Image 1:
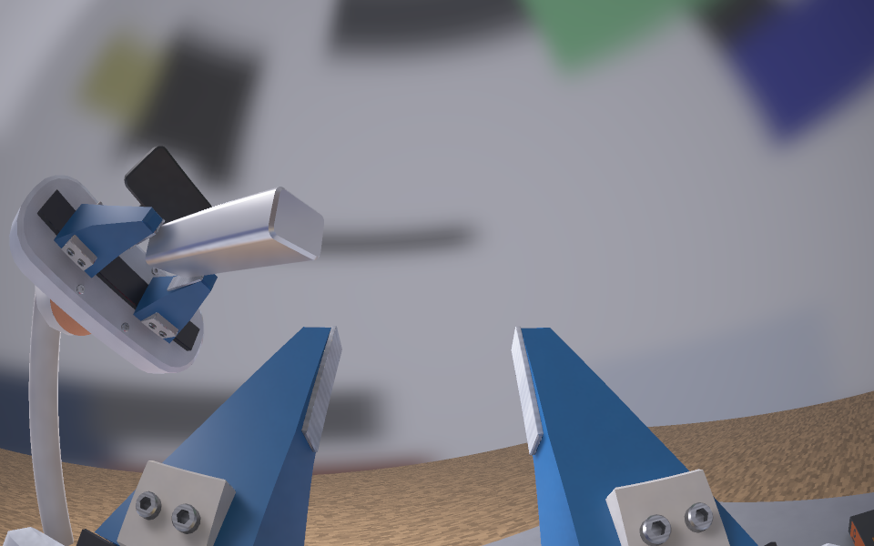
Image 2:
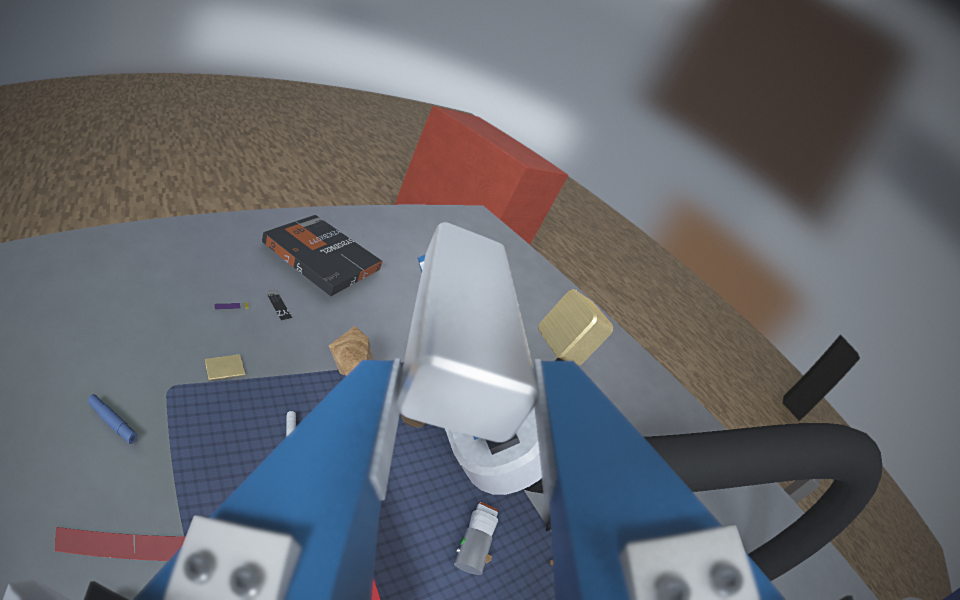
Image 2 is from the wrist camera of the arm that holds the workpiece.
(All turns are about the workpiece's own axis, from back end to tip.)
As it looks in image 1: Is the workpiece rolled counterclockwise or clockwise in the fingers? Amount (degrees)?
24 deg counterclockwise
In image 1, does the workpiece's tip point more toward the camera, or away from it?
Toward
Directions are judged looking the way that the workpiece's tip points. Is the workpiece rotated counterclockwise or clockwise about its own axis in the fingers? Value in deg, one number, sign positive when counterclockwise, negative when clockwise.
-24
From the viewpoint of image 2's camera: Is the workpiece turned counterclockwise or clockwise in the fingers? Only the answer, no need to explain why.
Clockwise
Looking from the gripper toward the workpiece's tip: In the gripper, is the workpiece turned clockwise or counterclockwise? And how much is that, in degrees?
24 deg clockwise
